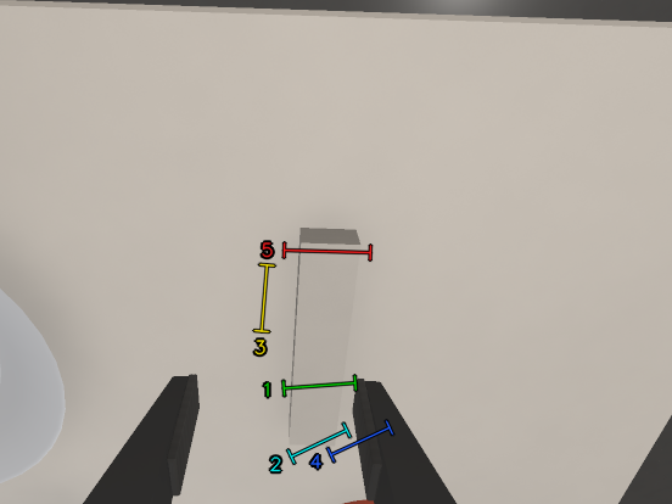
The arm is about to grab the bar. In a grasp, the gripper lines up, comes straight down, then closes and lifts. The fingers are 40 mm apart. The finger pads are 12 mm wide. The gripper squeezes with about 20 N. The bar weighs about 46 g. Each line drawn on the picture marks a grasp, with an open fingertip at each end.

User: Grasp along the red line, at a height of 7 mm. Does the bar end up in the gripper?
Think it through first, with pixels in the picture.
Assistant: Open fingertips: [284, 250] and [370, 252]
Way in: clear.
The fingers overlap it by 7 mm from their tips.
Width at the pads: 26 mm
Once gripped, the pads press on it head-on.
Weight: about 46 g
Center of mass: [319, 347], 58 mm horizontally from the middle of where it's gripped
The pads can hold that.
Answer: Yes.
